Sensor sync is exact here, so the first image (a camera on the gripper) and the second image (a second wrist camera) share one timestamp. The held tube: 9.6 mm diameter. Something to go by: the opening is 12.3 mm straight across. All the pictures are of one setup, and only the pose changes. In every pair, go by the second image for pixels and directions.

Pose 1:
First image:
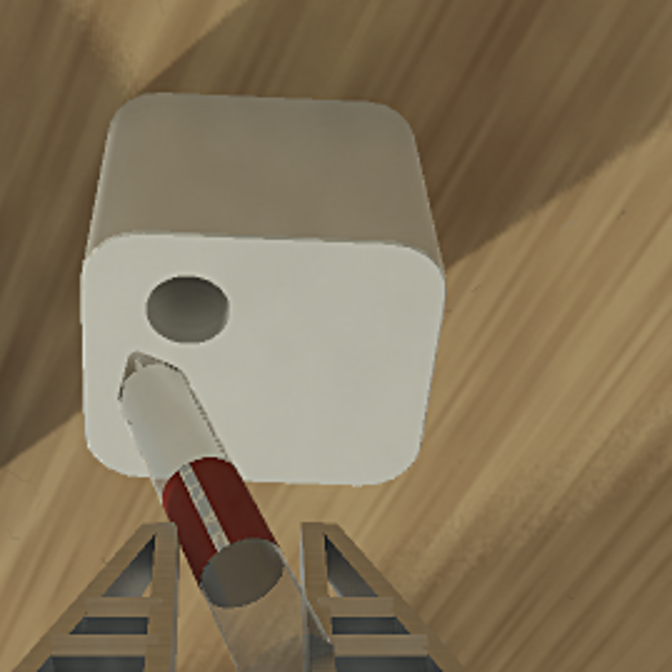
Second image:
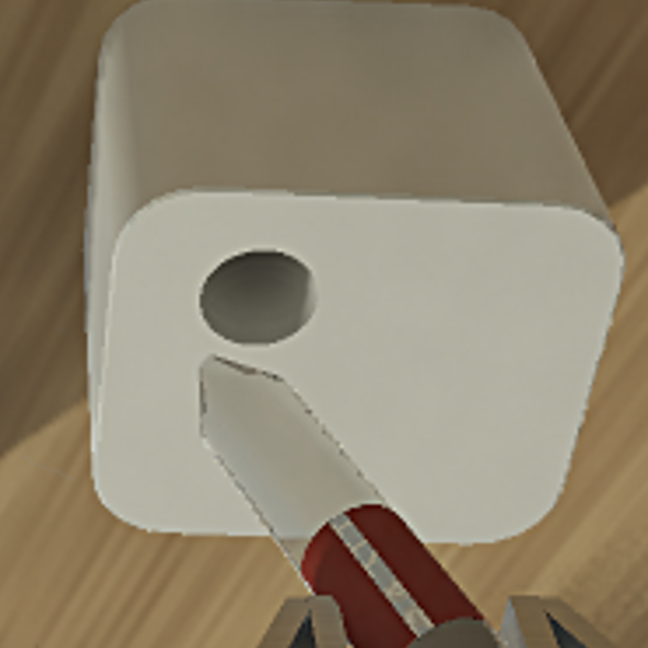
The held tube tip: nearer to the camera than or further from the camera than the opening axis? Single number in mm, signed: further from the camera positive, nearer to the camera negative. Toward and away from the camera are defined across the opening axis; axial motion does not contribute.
-3.5
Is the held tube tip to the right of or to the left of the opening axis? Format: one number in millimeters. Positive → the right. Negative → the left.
-5.9
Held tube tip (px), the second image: (209, 366)
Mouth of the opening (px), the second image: (258, 298)
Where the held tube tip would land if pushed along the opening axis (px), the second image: (198, 280)
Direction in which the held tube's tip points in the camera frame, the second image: [-0.33, -0.48, 0.81]

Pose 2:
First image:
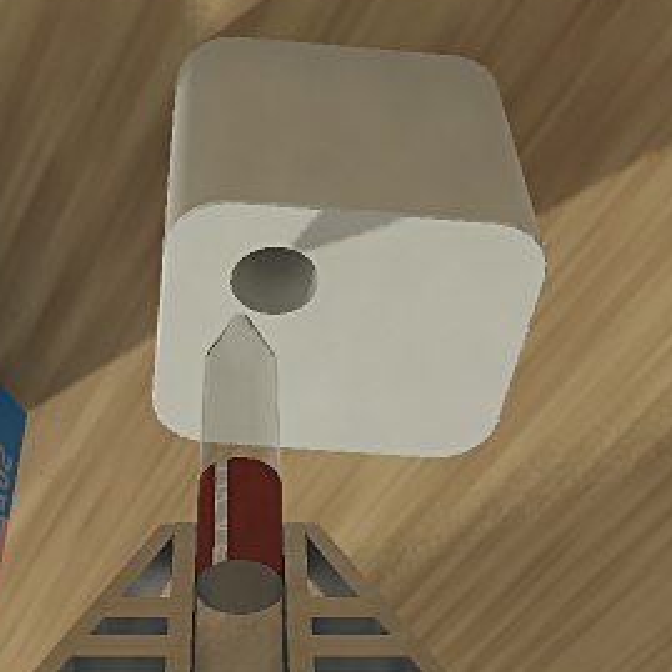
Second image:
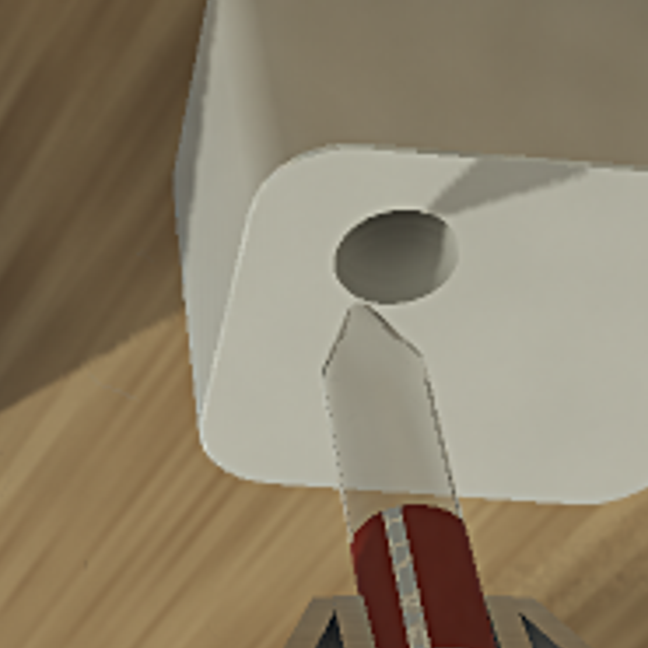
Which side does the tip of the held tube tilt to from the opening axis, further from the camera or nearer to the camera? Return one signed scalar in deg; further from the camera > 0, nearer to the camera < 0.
0
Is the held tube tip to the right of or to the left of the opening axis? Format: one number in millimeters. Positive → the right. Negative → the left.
-4.6
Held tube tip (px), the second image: (359, 312)
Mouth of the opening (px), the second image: (396, 258)
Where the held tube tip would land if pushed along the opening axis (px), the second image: (348, 260)
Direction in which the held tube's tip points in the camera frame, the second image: [0.00, -0.64, 0.77]

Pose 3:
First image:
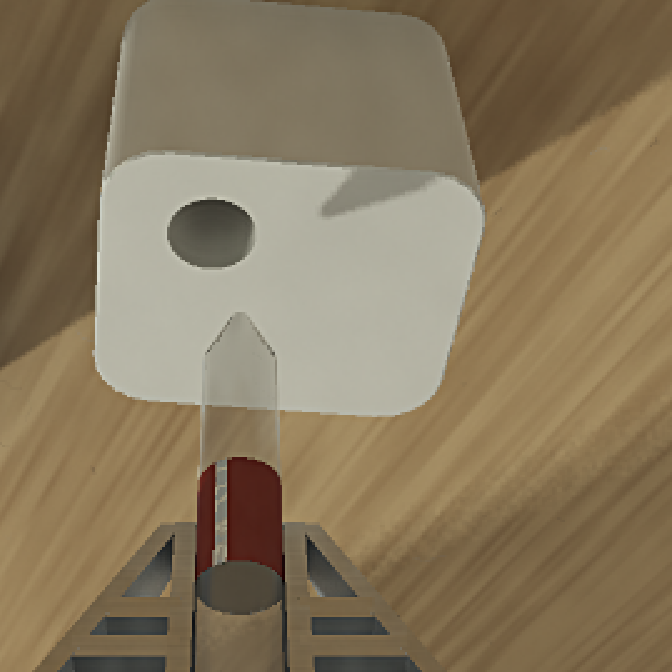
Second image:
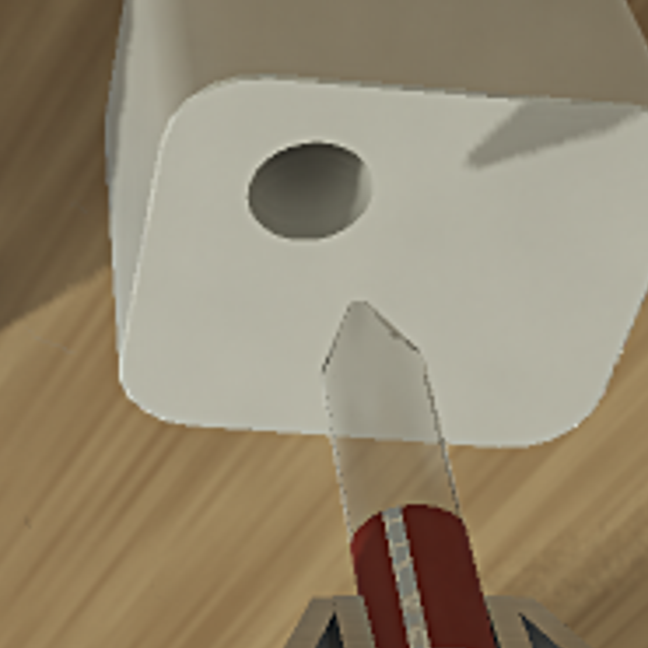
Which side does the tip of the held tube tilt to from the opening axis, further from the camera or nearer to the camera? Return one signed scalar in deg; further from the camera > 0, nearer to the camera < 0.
-1
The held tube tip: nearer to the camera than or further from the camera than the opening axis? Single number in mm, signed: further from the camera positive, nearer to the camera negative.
6.4
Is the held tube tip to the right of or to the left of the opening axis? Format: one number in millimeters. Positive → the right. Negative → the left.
2.3
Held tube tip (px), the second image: (359, 309)
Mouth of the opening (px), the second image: (310, 192)
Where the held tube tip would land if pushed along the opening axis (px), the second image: (343, 236)
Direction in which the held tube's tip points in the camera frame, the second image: [0.00, -0.64, 0.77]

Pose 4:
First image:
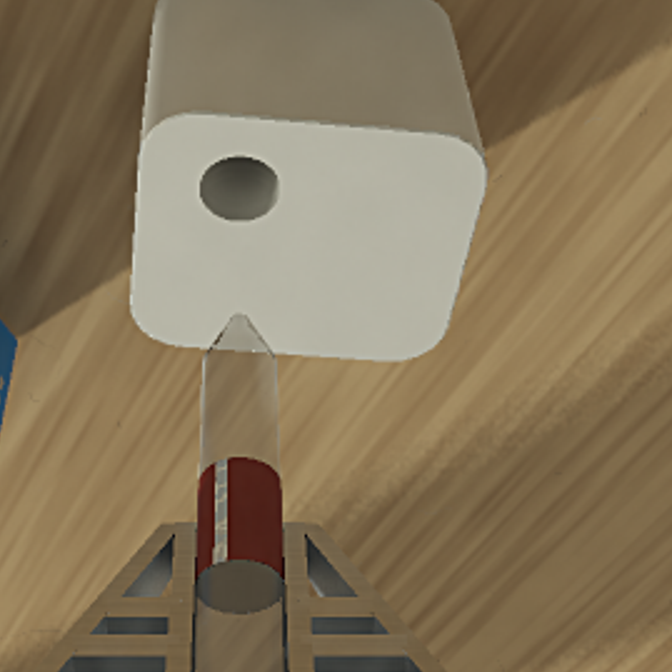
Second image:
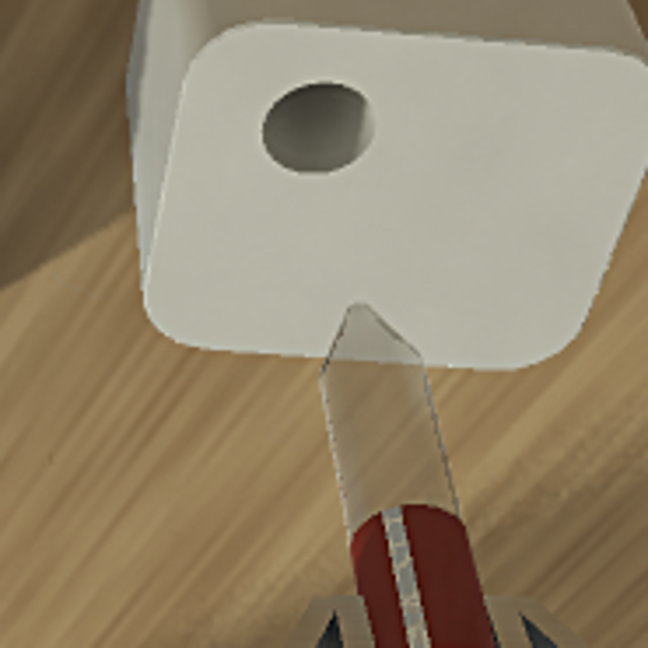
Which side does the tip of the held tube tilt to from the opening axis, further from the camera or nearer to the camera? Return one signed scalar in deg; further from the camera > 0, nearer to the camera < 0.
0
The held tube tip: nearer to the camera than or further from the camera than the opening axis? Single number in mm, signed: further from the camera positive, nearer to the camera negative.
0.0
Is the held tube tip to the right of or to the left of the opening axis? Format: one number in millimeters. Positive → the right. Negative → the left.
0.0
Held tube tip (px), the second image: (358, 312)
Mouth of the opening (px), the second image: (318, 129)
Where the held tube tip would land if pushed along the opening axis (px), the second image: (318, 129)
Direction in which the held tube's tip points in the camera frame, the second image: [0.00, -0.64, 0.77]

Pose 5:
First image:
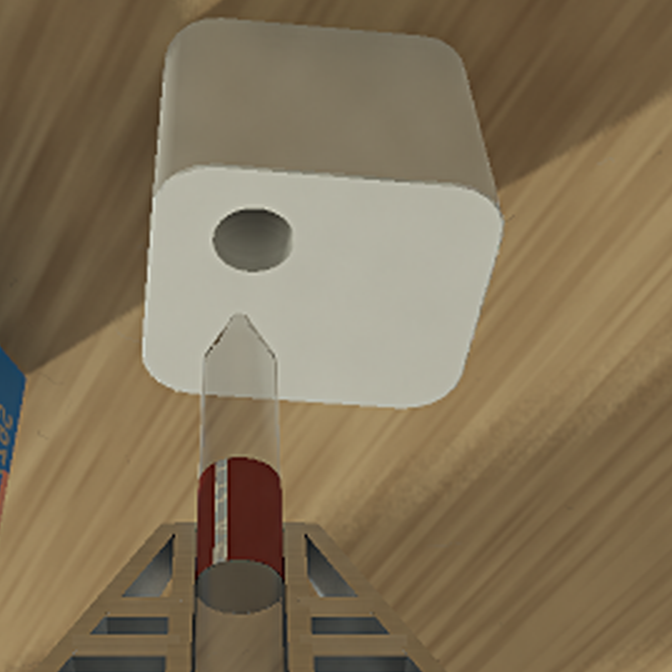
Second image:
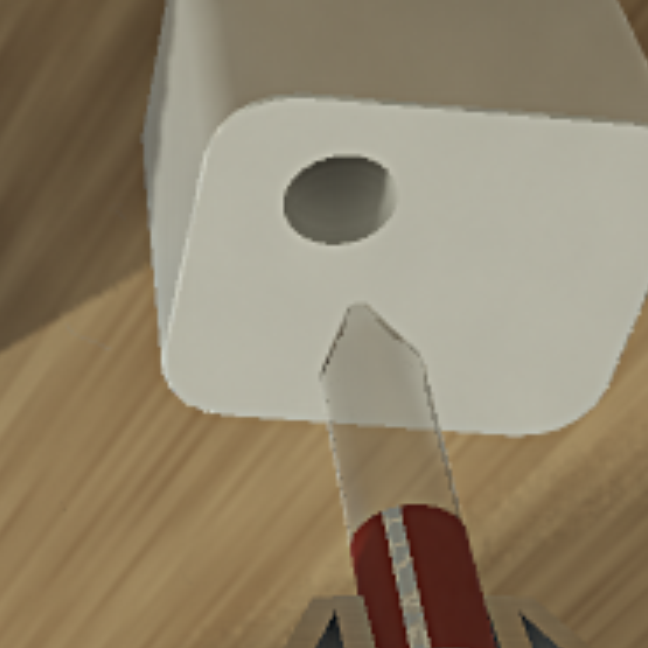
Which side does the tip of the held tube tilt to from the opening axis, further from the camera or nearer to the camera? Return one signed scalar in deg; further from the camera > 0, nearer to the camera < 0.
0
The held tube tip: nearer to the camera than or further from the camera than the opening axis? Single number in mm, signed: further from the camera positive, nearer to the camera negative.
-5.4
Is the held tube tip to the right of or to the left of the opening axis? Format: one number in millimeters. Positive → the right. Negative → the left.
-0.6
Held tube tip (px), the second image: (358, 312)
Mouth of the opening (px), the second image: (340, 200)
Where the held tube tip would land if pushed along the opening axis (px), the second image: (326, 163)
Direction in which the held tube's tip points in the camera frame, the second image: [0.00, -0.64, 0.77]

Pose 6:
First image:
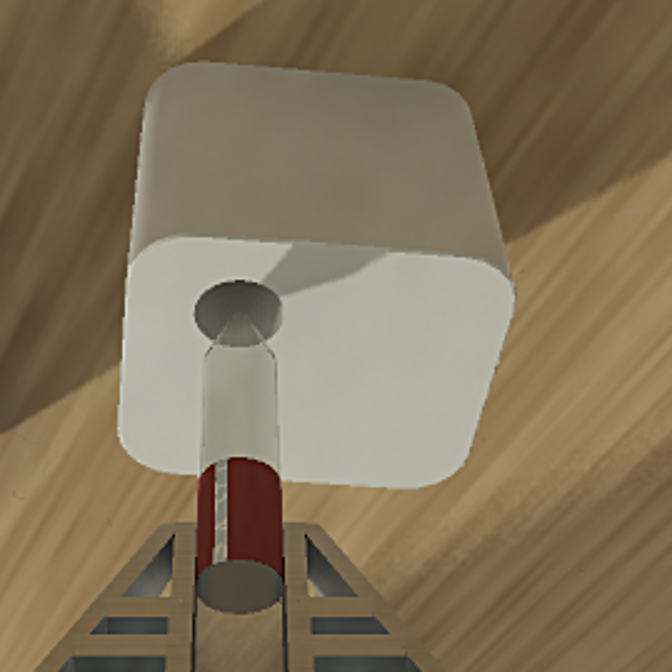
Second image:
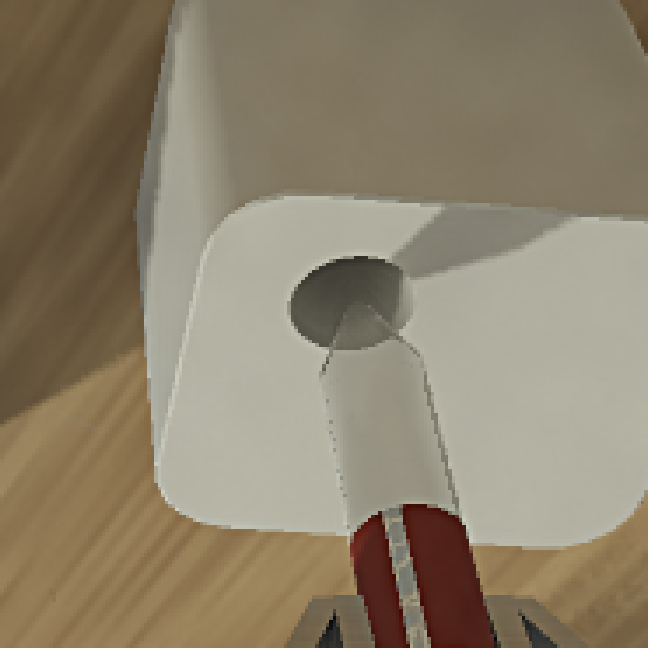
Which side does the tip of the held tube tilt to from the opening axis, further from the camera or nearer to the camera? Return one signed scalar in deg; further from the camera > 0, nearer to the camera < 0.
0
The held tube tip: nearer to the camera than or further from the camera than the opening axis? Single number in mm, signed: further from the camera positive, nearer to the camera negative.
-1.1
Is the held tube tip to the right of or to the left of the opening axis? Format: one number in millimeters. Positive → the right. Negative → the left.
0.4
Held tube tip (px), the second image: (358, 312)
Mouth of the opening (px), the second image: (352, 304)
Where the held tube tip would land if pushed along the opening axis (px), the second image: (354, 295)
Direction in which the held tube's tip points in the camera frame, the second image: [0.00, -0.64, 0.77]
